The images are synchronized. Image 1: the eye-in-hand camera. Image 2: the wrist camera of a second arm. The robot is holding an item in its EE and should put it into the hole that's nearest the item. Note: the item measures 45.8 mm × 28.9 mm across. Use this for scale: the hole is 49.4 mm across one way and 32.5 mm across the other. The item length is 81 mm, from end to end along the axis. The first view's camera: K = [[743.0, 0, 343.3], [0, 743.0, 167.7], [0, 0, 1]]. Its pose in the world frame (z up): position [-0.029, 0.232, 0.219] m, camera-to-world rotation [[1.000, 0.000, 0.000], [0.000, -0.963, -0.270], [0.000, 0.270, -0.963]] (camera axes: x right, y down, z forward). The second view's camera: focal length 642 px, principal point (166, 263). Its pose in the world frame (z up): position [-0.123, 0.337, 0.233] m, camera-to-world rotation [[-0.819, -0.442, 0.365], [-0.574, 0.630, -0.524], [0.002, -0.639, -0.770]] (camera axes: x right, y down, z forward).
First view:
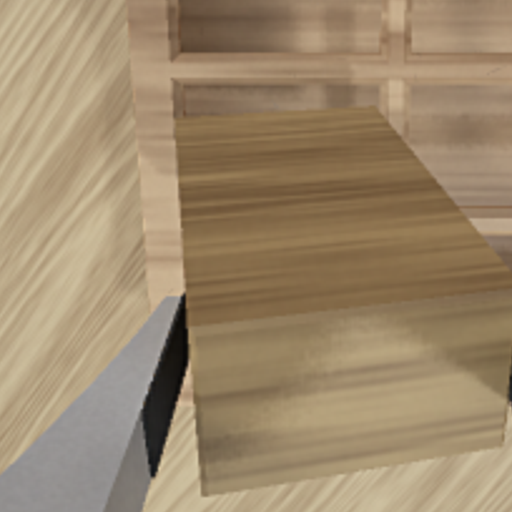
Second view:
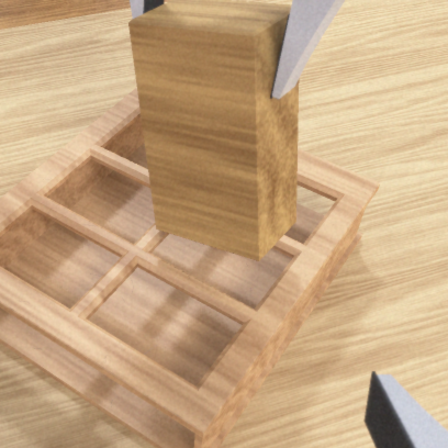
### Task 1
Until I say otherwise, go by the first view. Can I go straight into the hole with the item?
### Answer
Not yet. Swing the item's tail end 15° left and 4° to the near side, pivoting on its tip. Then push it straight in.
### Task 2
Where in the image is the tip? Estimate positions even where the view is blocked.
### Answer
(278, 168)
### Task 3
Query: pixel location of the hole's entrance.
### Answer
(281, 149)
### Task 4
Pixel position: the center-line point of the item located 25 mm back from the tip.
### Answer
(295, 216)
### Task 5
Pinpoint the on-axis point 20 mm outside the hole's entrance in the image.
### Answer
(274, 171)
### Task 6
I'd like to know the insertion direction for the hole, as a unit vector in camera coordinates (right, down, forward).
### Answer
[0.00, -0.27, 0.96]
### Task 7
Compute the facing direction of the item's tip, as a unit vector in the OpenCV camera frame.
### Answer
[-0.22, -0.39, 0.89]
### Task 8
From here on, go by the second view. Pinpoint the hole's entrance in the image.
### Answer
(221, 250)
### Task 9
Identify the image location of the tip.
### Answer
(225, 227)
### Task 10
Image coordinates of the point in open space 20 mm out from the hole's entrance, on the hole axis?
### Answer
(225, 215)
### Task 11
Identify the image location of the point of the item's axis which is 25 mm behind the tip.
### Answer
(222, 170)
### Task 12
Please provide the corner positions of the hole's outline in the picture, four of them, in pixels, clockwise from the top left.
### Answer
(192, 202), (295, 252), (254, 306), (148, 248)
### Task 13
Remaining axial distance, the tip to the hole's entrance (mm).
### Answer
12.4 mm
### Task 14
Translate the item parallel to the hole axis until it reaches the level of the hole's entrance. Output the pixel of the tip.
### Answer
(223, 248)
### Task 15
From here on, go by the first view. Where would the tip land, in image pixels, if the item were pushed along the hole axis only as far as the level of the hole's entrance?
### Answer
(282, 154)
